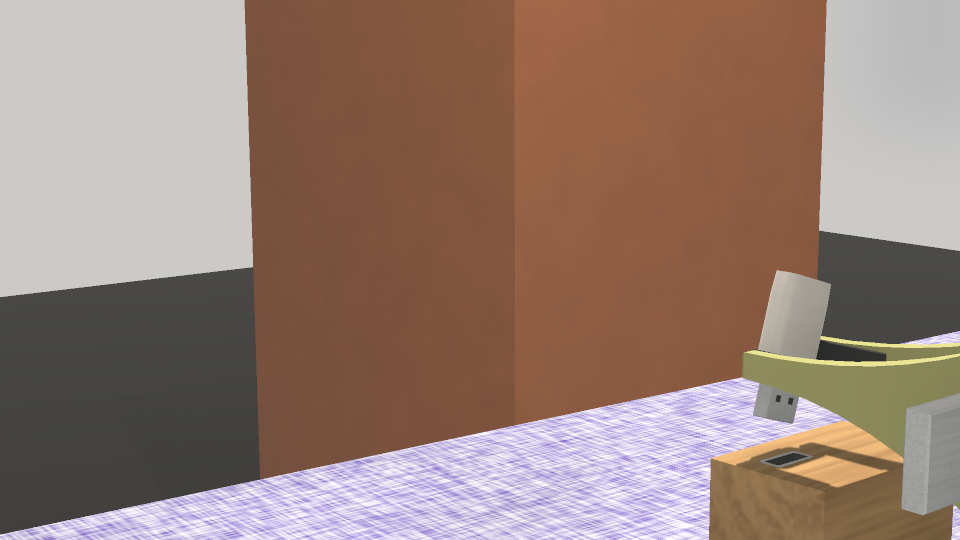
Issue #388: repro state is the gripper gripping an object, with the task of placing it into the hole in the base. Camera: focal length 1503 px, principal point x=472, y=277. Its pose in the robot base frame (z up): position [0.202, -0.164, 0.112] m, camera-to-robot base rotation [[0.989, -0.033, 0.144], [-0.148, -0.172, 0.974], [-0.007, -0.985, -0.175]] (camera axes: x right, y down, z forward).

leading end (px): x=773, y=419
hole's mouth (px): x=786, y=459
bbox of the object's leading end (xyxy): [752, 415, 793, 424]
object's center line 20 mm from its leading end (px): x=789, y=344
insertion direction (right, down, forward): [0.01, 0.98, 0.17]
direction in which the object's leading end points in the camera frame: [-0.22, 0.98, -0.02]
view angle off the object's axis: 88.4°
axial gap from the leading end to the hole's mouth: 8.8 mm
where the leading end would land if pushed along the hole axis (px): x=772, y=452

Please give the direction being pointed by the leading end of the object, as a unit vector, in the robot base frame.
[-0.25, -0.16, -0.96]

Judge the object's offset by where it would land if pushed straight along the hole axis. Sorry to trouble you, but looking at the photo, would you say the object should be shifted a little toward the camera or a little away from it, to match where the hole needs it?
toward

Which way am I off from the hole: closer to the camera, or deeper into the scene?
Deeper into the scene.

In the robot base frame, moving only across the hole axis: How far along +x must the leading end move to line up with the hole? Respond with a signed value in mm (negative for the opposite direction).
1.5

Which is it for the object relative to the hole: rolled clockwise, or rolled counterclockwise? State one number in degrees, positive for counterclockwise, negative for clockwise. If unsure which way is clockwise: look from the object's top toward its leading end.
0.0

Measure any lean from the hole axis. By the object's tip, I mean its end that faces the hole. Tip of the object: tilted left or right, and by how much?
Left by 10.4°

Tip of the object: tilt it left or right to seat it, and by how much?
Right by 10.4°

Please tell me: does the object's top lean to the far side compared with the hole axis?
yes
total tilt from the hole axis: 17.1°
